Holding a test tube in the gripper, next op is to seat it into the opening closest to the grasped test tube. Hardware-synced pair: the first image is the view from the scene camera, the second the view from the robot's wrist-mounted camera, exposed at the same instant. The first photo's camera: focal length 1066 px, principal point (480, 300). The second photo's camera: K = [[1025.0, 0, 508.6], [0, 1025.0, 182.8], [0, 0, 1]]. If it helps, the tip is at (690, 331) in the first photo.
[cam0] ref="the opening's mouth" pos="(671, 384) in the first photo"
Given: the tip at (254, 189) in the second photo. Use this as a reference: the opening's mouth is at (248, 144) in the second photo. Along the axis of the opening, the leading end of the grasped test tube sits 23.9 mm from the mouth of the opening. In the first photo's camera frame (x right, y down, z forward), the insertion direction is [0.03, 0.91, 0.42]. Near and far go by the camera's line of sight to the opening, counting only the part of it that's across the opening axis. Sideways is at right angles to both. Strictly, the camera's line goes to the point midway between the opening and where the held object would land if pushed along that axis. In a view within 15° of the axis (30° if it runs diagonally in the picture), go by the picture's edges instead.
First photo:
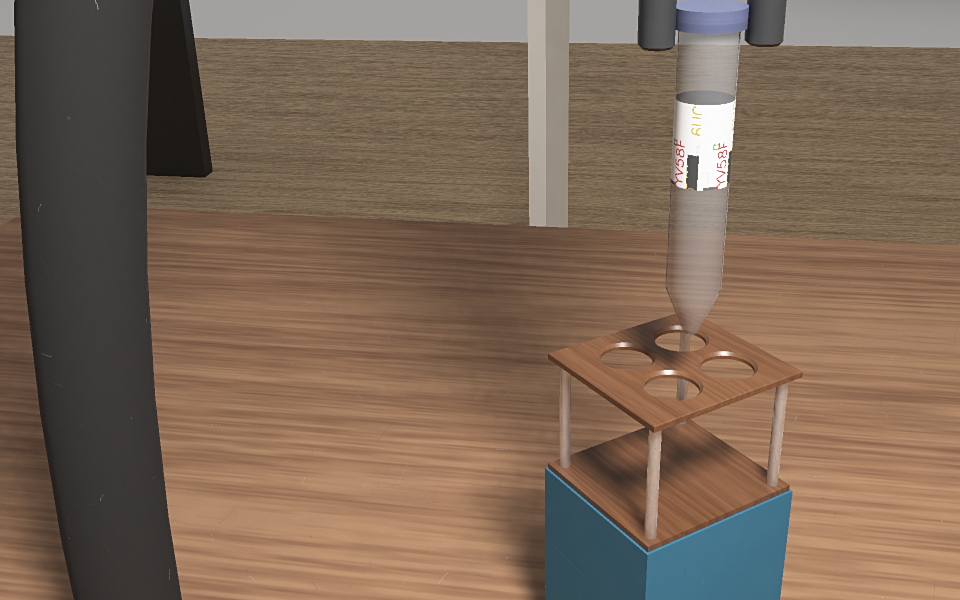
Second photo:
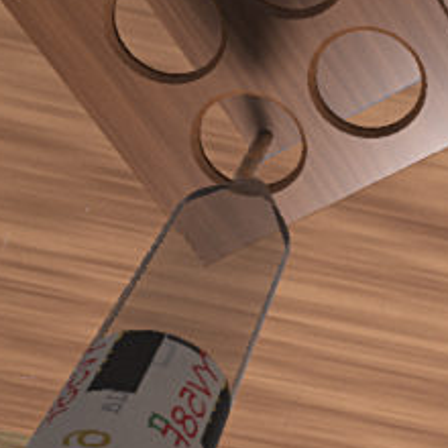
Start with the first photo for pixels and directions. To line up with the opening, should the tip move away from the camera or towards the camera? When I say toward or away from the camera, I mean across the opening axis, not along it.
Towards
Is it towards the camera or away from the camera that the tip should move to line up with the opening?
Towards
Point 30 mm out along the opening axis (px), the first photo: (675, 319)
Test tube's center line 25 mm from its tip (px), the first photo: (693, 275)
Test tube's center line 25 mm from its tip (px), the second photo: (222, 254)
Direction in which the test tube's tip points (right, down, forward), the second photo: [0.00, -0.45, 0.89]
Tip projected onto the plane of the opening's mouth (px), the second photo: (278, 140)
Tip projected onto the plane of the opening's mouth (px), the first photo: (687, 382)
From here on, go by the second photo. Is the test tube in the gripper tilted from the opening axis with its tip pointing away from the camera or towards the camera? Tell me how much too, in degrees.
0°
